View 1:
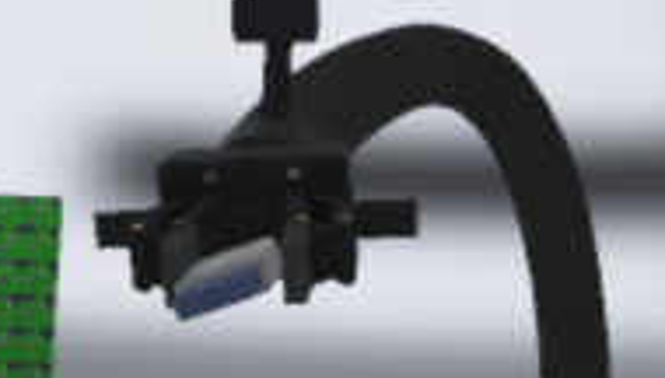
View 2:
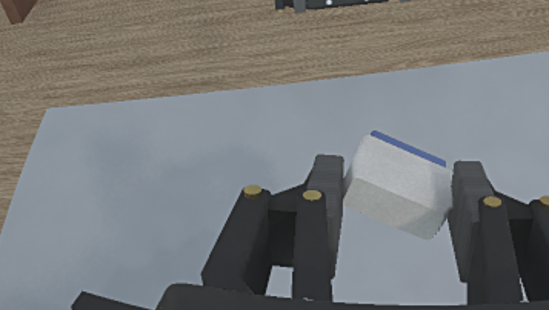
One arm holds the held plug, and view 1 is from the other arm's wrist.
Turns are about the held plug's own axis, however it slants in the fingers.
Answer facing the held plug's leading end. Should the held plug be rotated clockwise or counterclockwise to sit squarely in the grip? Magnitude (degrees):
20° clockwise

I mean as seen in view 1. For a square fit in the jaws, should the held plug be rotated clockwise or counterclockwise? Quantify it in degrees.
20° clockwise
